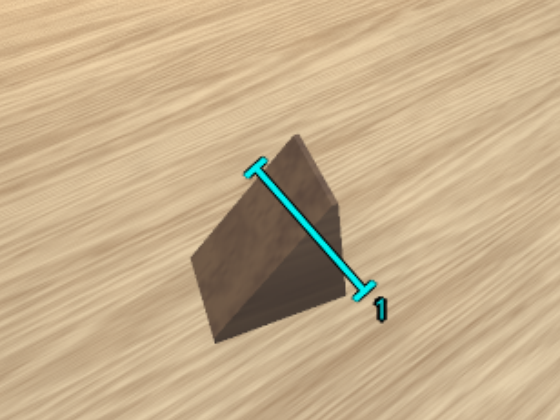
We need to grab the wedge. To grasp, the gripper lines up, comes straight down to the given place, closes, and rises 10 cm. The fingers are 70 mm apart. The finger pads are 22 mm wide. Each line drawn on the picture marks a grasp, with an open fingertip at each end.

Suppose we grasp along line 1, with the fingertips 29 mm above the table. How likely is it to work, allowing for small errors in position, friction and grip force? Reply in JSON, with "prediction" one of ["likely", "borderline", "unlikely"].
{"prediction": "likely"}
